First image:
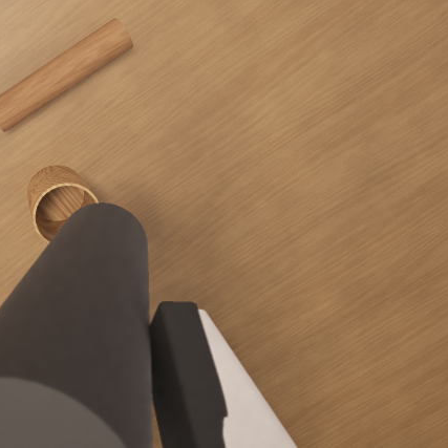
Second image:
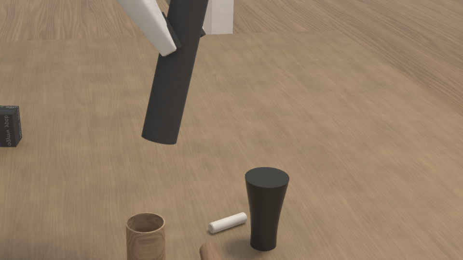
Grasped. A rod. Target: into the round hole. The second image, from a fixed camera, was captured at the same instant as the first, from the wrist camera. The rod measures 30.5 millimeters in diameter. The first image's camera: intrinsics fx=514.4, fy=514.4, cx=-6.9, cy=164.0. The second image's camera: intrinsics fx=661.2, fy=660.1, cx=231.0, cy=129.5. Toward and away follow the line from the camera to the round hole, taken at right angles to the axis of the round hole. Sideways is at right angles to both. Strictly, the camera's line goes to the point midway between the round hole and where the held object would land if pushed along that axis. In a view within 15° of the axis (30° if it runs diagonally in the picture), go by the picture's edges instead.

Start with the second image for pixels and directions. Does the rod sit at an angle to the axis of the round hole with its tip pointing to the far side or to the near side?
Near side

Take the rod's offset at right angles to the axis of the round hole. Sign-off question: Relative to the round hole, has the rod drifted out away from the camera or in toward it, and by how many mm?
In toward the camera, 8.2 mm

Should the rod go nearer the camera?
No

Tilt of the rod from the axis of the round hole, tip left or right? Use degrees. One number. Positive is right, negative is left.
-13

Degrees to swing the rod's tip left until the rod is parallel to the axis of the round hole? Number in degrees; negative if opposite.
-13
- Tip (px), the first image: (102, 245)
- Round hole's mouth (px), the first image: (66, 216)
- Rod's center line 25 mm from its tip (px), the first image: (96, 264)
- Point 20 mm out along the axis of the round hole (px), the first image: (72, 228)
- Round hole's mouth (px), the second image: (145, 222)
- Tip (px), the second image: (158, 139)
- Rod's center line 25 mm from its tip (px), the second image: (165, 111)
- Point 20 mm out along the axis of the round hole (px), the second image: (145, 203)
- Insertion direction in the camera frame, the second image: [-0.03, 0.92, 0.40]
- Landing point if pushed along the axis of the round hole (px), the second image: (160, 226)
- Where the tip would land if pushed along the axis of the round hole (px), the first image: (68, 187)
